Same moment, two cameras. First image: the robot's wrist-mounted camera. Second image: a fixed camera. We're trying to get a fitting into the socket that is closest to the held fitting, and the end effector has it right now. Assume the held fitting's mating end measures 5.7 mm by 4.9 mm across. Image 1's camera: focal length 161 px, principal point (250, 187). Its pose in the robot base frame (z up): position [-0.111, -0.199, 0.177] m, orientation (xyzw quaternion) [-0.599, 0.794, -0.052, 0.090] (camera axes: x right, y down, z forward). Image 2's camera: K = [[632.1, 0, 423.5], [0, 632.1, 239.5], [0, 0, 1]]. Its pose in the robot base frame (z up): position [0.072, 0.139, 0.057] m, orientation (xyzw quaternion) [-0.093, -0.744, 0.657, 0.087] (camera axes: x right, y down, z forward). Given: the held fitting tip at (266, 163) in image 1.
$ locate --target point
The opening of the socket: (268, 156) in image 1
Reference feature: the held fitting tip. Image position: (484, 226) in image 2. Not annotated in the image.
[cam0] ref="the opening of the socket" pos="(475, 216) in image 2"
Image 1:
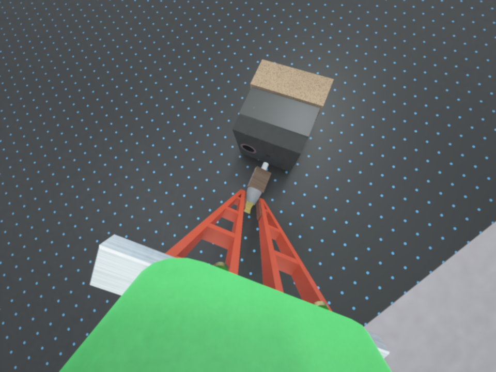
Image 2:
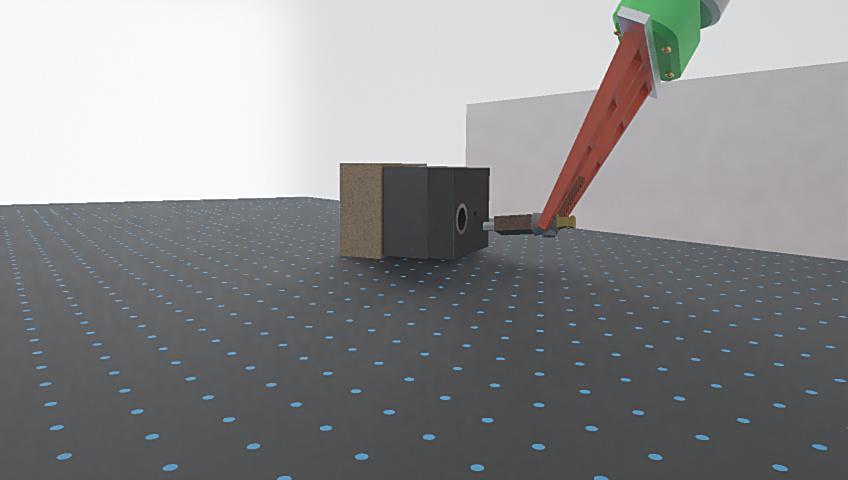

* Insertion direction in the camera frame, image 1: [0.40, -0.91, 0.14]
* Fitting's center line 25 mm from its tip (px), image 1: (257, 184)
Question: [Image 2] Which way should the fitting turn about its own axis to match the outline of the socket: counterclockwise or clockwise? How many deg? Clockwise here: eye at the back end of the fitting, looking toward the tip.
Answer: Unclear from this view: somewhere between 2.0° counterclockwise and 43.0° counterclockwise. I'd look again from closer, or from another side.
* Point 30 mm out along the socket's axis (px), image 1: (257, 183)
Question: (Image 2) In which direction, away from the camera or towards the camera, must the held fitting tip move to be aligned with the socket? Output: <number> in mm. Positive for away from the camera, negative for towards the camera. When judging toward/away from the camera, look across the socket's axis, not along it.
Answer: -0.4
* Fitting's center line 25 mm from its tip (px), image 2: (524, 224)
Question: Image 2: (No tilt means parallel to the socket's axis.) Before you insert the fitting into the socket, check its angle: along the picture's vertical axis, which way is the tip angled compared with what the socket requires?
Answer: Down
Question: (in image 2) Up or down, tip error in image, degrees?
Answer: Down 5.6°
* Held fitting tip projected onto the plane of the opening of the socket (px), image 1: (268, 158)
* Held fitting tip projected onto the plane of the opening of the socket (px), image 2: (474, 226)
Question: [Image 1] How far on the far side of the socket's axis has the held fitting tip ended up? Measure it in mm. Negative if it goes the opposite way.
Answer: 6.1
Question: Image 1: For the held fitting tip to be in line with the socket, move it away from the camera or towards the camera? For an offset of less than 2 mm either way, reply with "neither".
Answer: Towards
